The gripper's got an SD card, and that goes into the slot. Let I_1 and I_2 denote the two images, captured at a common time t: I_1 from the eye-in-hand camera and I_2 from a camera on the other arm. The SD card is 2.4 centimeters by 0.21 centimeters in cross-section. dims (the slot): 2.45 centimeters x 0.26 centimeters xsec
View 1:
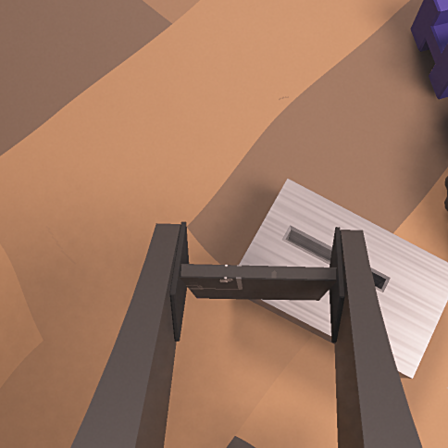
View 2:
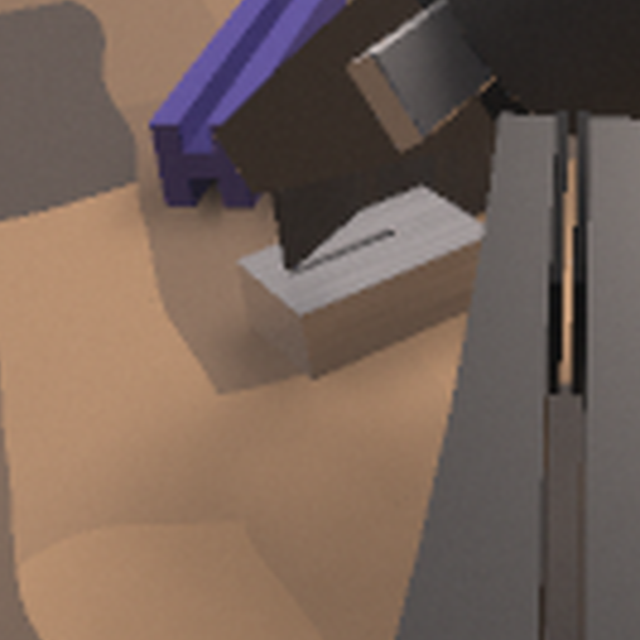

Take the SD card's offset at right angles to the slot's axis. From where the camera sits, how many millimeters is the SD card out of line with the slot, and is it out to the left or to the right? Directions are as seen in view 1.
17 mm, to the left
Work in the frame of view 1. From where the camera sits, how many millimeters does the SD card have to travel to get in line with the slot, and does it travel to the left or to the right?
17 mm, to the right
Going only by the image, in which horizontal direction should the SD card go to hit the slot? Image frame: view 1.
Rightward
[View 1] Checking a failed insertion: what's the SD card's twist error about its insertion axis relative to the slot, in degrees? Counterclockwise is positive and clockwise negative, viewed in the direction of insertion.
26.2°
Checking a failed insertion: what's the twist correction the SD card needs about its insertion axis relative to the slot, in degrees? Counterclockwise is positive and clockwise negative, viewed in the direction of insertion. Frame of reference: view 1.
-26.2°
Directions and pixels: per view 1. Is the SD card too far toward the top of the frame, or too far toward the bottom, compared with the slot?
Too far toward the bottom
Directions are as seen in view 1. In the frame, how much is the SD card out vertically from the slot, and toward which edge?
10 mm, toward the bottom edge
